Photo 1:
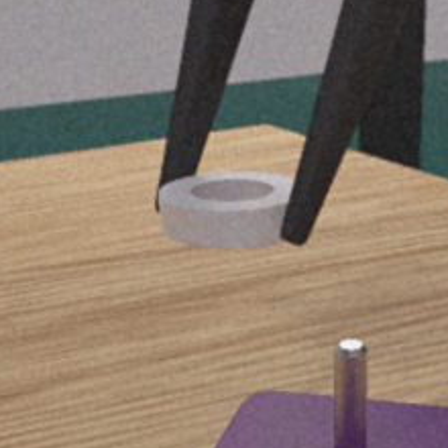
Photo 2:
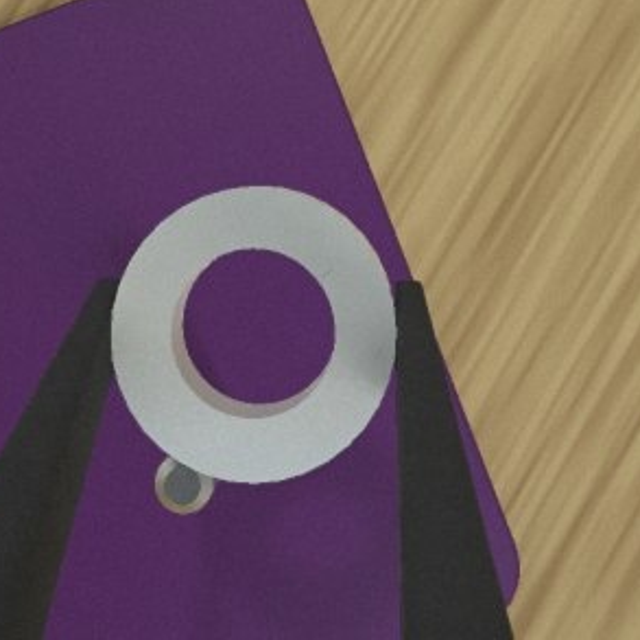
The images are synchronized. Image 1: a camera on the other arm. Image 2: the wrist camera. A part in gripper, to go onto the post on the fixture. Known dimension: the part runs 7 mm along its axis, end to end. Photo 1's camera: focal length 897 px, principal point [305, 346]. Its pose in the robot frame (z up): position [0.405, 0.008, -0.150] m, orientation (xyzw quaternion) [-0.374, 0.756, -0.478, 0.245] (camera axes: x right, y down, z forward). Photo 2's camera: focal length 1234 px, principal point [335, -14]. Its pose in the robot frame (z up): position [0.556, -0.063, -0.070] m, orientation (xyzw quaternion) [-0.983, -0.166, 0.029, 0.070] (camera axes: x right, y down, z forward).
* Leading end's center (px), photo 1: [234, 226]
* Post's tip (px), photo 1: [351, 344]
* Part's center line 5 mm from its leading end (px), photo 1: [232, 201]
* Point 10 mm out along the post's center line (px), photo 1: [351, 302]
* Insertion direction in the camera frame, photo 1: [0.01, 0.91, 0.42]
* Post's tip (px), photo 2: [182, 485]
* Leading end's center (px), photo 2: [260, 323]
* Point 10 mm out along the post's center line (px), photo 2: [169, 506]
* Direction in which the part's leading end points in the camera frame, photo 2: [0.04, 0.14, 0.99]
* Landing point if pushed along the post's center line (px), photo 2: [282, 293]
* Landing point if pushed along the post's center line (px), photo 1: [241, 371]
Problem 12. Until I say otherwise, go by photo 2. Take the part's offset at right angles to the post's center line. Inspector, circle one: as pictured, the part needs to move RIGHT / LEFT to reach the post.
Left
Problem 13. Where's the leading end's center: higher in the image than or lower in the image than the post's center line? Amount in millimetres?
23.8 mm higher
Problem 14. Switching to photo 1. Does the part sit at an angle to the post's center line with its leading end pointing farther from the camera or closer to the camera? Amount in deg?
0°
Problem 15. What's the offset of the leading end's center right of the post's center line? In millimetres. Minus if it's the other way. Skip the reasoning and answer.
-24.0
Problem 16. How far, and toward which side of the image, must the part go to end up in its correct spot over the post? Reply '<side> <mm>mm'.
right 24.0mm
